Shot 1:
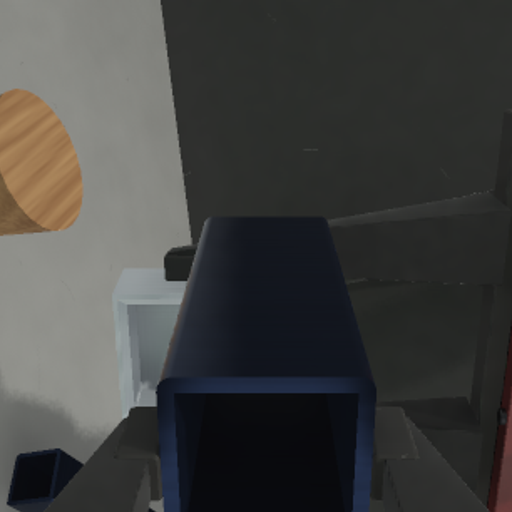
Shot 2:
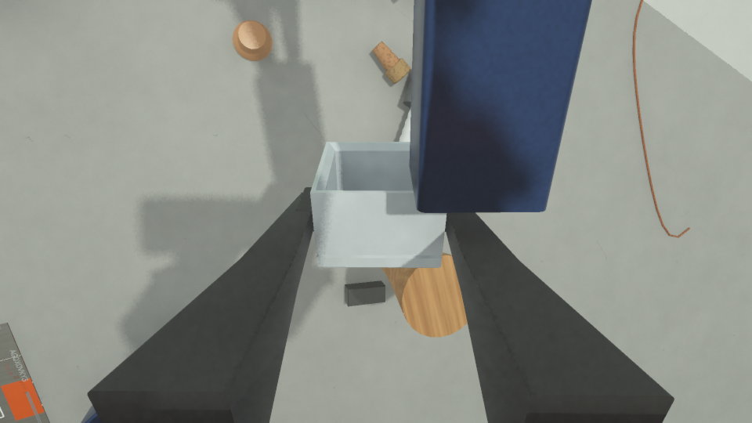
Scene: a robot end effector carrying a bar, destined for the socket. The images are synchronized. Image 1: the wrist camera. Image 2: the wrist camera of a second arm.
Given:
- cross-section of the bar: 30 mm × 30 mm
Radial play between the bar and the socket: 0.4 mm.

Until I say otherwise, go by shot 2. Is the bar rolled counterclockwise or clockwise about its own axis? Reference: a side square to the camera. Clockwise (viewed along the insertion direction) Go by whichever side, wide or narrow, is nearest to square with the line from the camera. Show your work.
Across its tip, its midline runs from [412, 184] to [527, 183]
Square to the camera, that would run from [413, 179] to [530, 189]
So it's rolled about 14° counterclockwise
So: Counterclockwise

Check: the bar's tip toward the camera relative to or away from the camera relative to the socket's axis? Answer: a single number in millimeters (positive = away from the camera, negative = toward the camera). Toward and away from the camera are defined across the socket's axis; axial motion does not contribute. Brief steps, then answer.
Shot 2: tip at [469, 184], socket at [379, 164]
Shot 1: tip at [266, 277], socket at [189, 363]
Let g be the gap along the axis, d the offset away from shot 2's camera, and s the offset to the right in shot 2
s ≈ 25.8 mm
In shot 2 it looks -5.2 mm out along the axis: 0.91 g + 0.41 d - 0.05 s = -5.2
In shot 1 it looks 16.3 mm across the axis (right is positive): -1.0 d - 0.04 s = 16.3
Solving: g = 3.5 mm, d = -17.3 mm
So: -17.3

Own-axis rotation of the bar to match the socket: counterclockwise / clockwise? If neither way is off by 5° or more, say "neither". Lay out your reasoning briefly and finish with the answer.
Across its tip, its midline runs from [412, 184] to [527, 183]
Matched to the socket, that would run from [412, 184] to [527, 183]
So it's rolled about 0°
So: neither

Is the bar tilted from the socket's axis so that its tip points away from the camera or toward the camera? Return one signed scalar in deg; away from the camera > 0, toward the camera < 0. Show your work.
If it were straight, the bar would be seen about 63° from end-on
It's seen about 65° from end-on
Its back end leans 65 - 63 = 2° away from the camera, so its tip points toward the camera
So: -2

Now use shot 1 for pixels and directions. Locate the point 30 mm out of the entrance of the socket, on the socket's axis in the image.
[183, 409]

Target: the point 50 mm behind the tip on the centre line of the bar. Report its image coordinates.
[266, 348]

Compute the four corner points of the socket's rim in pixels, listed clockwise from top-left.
[125, 307], [246, 305], [248, 415], [134, 417]

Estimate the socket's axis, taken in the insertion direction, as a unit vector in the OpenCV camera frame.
[-0.03, -0.45, 0.89]

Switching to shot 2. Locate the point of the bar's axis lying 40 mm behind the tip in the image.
[488, 13]

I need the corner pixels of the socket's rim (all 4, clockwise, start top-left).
[334, 145], [424, 145], [435, 187], [323, 187]

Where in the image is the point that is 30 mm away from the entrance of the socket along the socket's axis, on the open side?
[379, 62]

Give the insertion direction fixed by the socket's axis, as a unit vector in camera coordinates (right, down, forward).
[0.00, 0.86, 0.52]

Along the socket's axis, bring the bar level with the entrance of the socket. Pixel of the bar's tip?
[468, 196]

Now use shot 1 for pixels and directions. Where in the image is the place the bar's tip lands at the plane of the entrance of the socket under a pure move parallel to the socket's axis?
[265, 273]
